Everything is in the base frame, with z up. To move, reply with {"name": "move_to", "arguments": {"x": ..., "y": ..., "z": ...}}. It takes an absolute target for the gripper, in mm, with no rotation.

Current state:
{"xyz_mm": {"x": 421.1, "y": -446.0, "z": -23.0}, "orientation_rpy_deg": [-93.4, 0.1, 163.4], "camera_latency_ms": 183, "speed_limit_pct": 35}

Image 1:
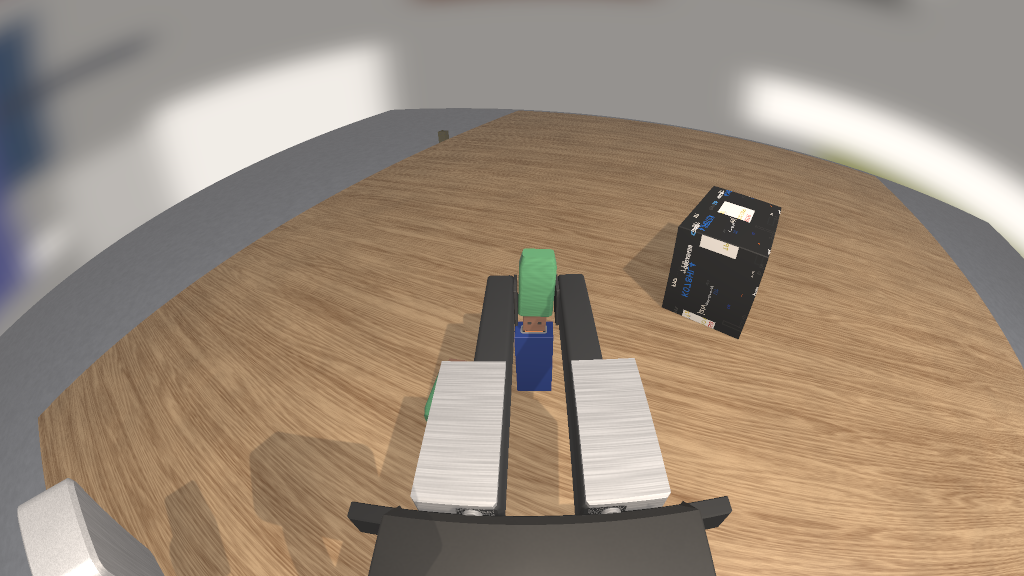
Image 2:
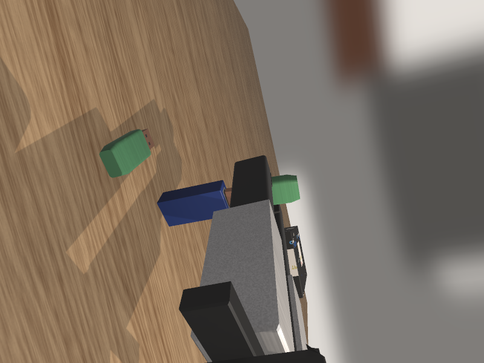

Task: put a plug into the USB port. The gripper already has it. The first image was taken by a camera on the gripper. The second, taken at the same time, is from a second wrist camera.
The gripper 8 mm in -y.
{"name": "move_to", "arguments": {"x": 421.1, "y": -454.0, "z": -23.0}}
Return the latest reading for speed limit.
35%
